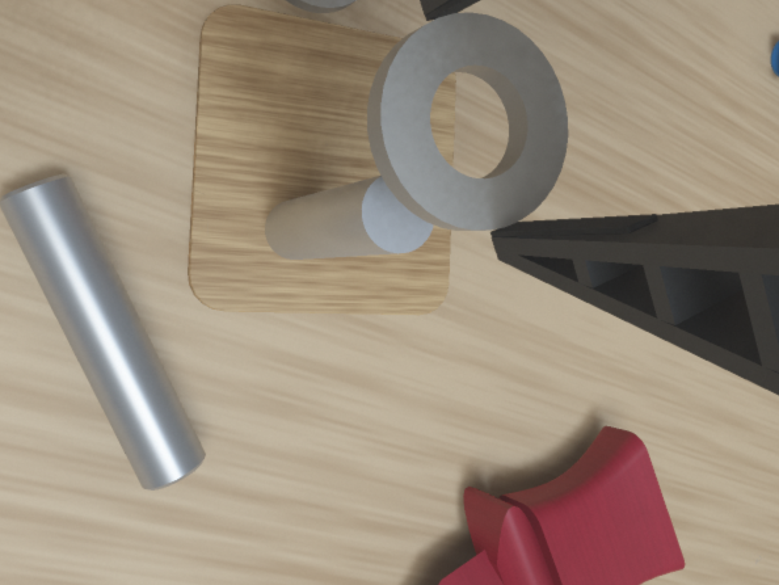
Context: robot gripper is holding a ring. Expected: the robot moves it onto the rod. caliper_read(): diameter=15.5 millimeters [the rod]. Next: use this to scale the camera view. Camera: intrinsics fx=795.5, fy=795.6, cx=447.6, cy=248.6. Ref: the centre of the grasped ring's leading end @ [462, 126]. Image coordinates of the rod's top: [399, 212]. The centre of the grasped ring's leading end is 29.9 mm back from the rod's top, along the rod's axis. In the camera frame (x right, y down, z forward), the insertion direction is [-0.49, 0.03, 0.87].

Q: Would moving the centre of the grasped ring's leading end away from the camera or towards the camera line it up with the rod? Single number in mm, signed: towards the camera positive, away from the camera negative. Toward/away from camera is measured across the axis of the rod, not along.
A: -0.3

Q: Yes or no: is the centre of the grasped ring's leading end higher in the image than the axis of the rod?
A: Yes

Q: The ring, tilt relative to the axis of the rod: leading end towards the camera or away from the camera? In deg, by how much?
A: Away, 1 degree

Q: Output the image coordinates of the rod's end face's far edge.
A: [433, 203]

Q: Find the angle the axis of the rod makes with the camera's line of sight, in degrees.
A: 26 degrees

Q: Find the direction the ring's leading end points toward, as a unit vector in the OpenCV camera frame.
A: [-0.48, 0.00, 0.88]

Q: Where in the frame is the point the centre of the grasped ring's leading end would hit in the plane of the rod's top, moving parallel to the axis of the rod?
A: [383, 153]

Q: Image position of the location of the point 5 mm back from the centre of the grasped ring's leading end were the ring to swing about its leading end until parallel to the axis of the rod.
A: [479, 121]

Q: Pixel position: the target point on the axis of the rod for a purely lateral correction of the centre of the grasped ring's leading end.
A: [481, 199]
